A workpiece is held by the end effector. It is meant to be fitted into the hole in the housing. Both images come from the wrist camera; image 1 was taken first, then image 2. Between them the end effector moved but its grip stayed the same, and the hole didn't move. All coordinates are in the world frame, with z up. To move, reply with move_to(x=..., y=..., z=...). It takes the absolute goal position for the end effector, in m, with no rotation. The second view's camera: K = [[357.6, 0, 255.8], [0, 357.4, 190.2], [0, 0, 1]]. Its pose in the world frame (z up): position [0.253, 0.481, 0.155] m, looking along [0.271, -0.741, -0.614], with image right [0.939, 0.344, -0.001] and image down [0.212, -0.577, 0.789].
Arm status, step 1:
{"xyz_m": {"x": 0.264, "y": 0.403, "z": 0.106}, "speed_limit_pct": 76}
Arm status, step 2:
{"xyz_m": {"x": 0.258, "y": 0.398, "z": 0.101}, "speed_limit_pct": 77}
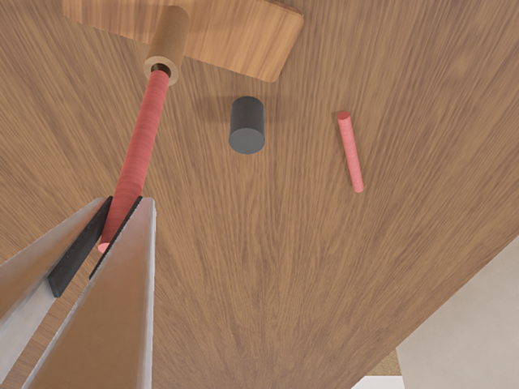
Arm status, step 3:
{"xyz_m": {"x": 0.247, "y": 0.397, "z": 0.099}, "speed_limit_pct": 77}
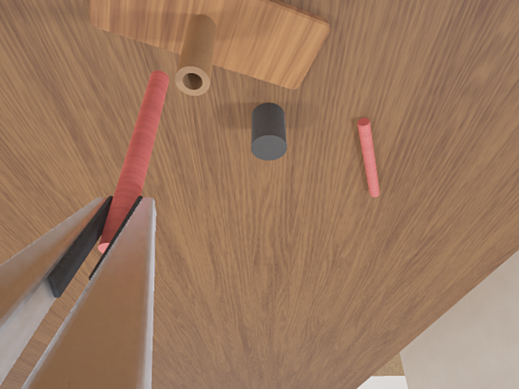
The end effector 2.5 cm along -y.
move_to(x=0.247, y=0.372, z=0.099)
